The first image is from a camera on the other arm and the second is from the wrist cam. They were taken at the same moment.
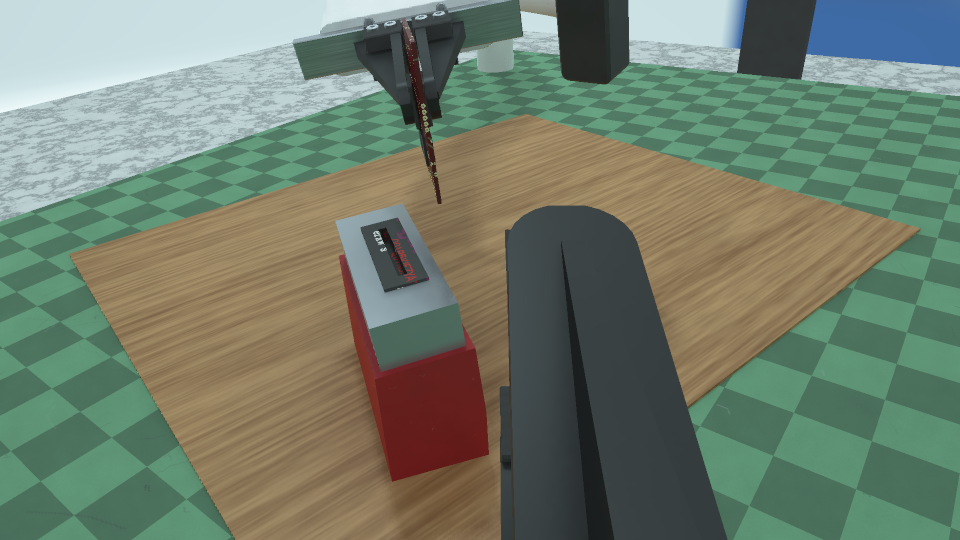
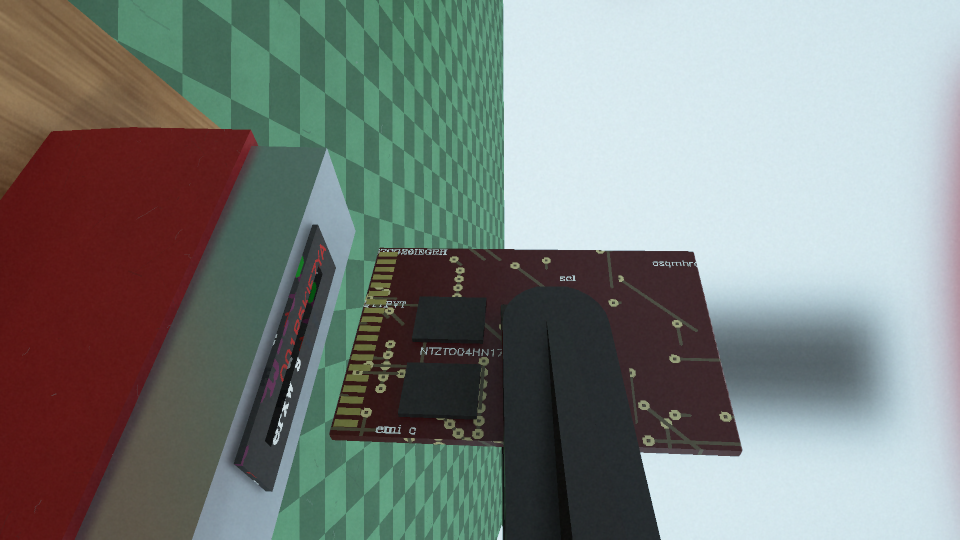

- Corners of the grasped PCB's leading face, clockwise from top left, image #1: (426, 163), (429, 163), (441, 203), (437, 204)
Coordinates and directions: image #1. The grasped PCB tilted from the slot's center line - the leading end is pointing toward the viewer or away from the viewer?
Away
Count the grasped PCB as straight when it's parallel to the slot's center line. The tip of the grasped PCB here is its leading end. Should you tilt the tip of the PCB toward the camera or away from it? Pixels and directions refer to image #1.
toward
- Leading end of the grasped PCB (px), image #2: (357, 331)
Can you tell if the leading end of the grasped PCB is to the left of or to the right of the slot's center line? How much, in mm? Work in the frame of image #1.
21.8 mm right
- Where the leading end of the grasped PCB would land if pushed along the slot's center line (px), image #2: (245, 325)
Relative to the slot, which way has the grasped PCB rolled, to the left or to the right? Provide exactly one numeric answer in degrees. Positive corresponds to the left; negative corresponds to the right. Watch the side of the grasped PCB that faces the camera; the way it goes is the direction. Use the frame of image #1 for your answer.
8
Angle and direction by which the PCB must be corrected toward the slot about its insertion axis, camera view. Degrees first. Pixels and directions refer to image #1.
8° counterclockwise
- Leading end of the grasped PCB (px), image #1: (433, 182)
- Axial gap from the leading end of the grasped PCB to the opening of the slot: 20.2 mm
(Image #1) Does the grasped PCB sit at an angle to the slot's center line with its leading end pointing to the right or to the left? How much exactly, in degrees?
1 degree left
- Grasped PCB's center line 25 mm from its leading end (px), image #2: (503, 335)
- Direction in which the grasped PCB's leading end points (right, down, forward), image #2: [-1.00, -0.01, 0.09]
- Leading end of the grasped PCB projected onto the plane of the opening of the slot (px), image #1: (441, 226)
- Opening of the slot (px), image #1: (391, 250)
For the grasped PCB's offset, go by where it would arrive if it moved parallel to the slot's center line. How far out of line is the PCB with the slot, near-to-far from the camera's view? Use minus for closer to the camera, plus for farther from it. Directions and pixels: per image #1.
+11.1 mm
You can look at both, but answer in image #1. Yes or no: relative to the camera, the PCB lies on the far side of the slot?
Yes
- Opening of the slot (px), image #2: (296, 348)
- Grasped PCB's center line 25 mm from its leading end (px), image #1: (423, 122)
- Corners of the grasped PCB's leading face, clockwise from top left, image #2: (378, 248), (380, 254), (331, 439), (328, 433)
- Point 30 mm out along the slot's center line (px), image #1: (375, 181)
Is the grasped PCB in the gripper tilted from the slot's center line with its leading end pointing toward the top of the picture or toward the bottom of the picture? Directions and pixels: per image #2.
Down
